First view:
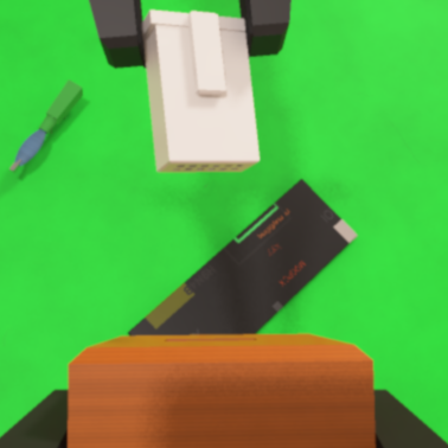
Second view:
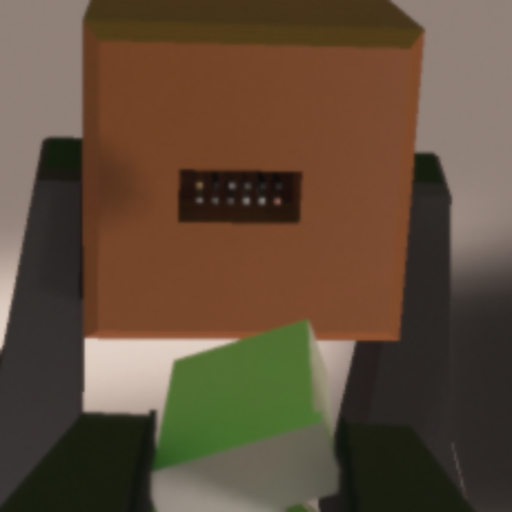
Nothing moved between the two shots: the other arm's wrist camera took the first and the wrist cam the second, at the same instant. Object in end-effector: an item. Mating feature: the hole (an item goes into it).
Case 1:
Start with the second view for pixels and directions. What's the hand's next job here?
Swing the item's tail end 5 degrees right, pivoting on its leading end. Turn it 21 degrees clockwise, as seen from its tail end. Shift the item 2.2 mm right and 9.5 mm toward the camera. Then guide it straight in.
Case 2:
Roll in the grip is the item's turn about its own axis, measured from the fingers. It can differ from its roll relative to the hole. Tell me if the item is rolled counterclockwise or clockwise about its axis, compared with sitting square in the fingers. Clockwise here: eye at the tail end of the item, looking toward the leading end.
Counterclockwise
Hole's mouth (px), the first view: (210, 339)
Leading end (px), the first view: (208, 167)
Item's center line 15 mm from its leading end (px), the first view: (198, 74)
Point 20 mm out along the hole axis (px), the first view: (209, 223)
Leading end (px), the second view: (250, 365)
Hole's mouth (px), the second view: (240, 197)
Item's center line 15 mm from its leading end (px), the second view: (246, 435)
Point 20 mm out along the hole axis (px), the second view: (251, 253)
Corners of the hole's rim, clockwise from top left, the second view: (179, 169), (302, 171), (299, 224), (177, 222)
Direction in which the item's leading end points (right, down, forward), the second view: [0.03, -0.29, 0.96]
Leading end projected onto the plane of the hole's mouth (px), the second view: (235, 269)
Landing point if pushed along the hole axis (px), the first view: (209, 342)
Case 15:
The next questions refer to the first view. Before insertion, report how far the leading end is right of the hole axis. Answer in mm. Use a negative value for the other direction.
-0.2
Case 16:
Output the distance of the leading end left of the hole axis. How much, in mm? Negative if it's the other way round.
0.2
